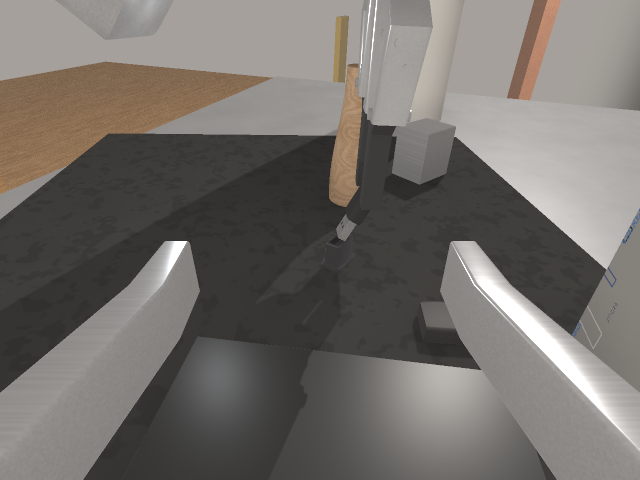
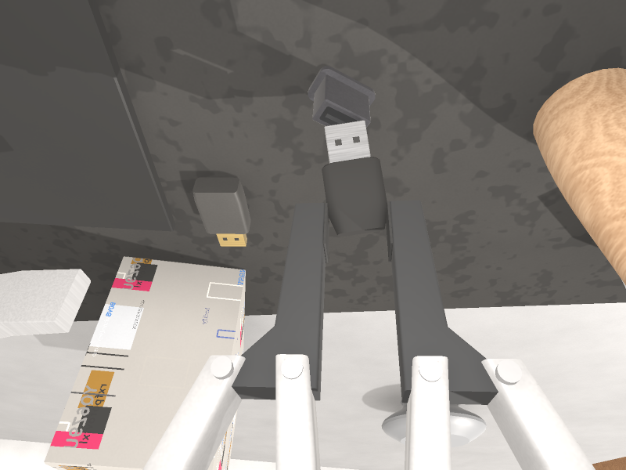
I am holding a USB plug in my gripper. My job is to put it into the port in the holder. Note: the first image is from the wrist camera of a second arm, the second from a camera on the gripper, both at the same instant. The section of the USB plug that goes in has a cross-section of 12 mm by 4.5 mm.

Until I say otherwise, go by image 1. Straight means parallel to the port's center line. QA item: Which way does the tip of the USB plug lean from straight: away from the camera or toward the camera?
The tip leans 10.8° toward the camera.

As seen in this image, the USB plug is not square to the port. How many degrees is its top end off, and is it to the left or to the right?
27.6 degrees, to the right

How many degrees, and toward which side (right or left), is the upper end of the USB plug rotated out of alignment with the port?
27.6° to the right

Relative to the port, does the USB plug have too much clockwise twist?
No.

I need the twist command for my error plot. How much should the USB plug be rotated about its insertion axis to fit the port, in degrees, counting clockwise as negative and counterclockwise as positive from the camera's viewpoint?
-33.7°

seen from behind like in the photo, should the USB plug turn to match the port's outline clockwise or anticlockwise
clockwise

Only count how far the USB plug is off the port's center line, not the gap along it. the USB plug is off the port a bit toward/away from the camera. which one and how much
away, 1 mm
